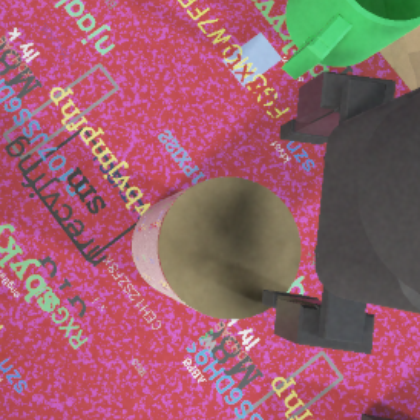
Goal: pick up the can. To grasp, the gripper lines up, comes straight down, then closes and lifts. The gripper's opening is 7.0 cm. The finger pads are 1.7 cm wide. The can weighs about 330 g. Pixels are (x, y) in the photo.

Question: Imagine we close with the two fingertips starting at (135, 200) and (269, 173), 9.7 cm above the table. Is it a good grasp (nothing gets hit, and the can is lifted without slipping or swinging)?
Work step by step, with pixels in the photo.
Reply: Way in: clear.
The fingers overlap it by 2.5 cm from their tips.
They meet a corner or a slope.
That's too steep for friction to hold.
Answer: No
